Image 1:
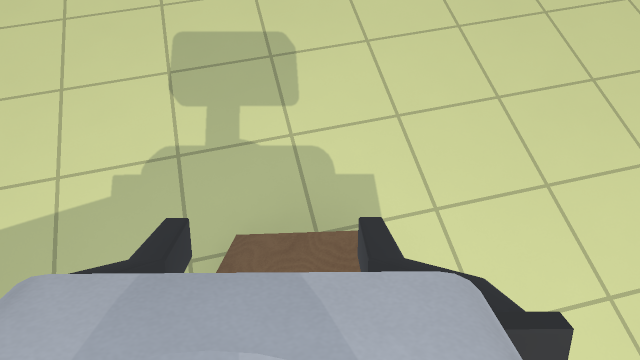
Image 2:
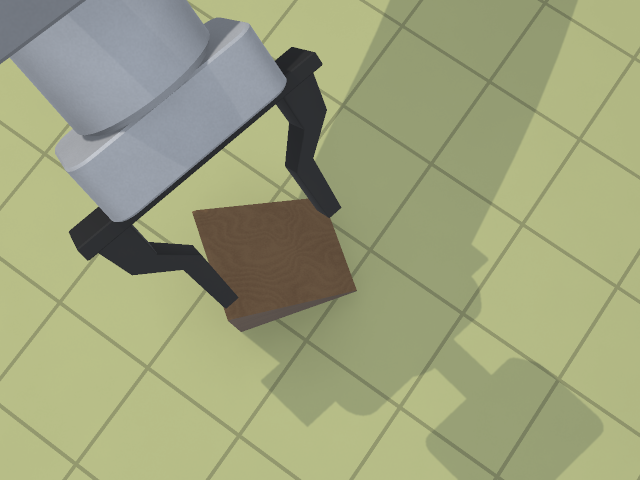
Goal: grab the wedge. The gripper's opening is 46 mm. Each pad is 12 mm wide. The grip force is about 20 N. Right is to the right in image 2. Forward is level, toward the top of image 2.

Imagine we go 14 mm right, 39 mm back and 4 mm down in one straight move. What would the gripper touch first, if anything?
Nothing
